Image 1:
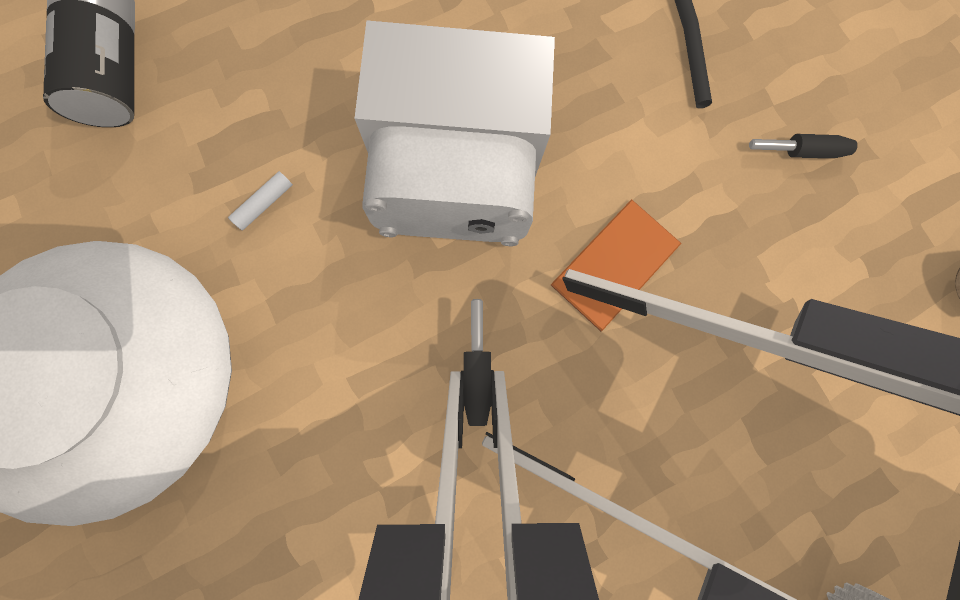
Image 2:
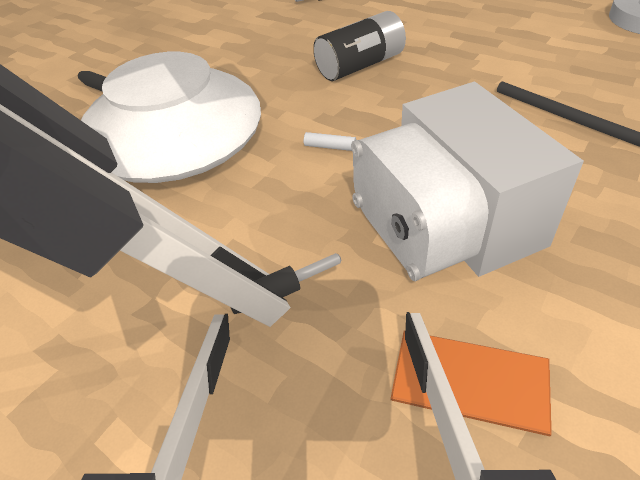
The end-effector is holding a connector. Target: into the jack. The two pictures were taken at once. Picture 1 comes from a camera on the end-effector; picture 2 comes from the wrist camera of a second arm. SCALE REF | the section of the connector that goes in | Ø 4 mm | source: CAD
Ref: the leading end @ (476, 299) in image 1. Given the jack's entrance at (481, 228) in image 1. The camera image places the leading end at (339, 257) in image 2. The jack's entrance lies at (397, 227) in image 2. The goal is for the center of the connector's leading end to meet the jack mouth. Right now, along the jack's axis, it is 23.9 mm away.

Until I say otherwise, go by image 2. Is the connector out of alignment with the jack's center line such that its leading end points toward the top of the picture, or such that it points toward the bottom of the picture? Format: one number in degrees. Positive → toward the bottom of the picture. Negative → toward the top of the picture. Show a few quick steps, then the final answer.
Leading end at (339, 257)
20 mm back along its center line: (289, 280)
If it were straight, that would be at (287, 277)
The difference has a component of 2.8 px toward the bottom of the picture
At about 2.89 px/mm, that's 2.8 / 2.89 = 1.0 mm
Its tail end leans asin(1.0 / 20) = 3° that way, so its leading end points toward the top of the picture
=> -3
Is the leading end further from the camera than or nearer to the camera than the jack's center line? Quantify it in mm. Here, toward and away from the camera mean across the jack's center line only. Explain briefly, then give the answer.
Image 2: leading end at (339, 257), jack at (397, 227)
Image 1: leading end at (476, 299), jack at (481, 228)
Let g be the gap along the axis, d the offset away from image 2's camera, and s the offset downward in image 2
s ≈ 2.7 mm
In image 2 it looks 23.1 mm out along the axis: 0.92 g + 0.38 d = 23.1
In image 1 it looks 0.2 mm across the axis (right is positive): -0.65 d + 0.76 s = 0.2
Solving: g = 23.9 mm, d = 2.8 mm
=> Further, 2.8 mm
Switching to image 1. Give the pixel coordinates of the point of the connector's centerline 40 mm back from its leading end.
(477, 419)
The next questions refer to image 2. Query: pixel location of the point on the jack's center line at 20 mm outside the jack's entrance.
(348, 246)
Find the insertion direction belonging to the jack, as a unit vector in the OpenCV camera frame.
[0.91, -0.34, 0.24]
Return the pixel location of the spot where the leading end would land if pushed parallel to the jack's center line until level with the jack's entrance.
(397, 235)
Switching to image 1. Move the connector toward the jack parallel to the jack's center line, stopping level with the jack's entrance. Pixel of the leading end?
(481, 232)
